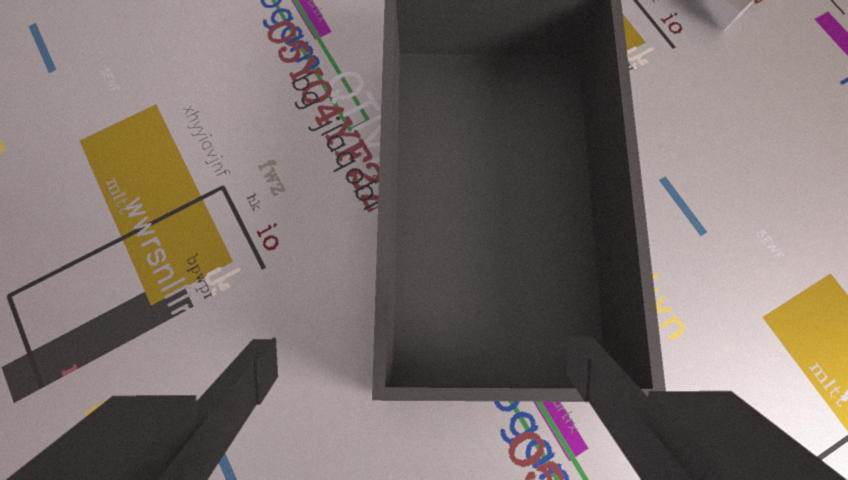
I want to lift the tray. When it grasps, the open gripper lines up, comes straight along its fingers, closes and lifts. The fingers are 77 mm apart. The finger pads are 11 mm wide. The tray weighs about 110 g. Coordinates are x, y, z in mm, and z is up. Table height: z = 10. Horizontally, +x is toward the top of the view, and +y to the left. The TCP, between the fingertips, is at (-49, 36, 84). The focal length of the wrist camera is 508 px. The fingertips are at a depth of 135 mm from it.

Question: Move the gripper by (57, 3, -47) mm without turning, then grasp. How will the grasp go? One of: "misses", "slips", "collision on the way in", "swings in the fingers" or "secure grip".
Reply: secure grip

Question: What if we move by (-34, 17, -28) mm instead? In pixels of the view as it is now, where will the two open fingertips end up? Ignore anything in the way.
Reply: (236, 475) and (492, 473)

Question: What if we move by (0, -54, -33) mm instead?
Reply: (470, 361) and (704, 359)

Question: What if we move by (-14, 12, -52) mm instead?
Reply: (280, 401) and (496, 400)

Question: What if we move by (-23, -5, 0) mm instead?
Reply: (289, 449) and (592, 446)

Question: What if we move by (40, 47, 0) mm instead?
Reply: (122, 214) and (392, 212)
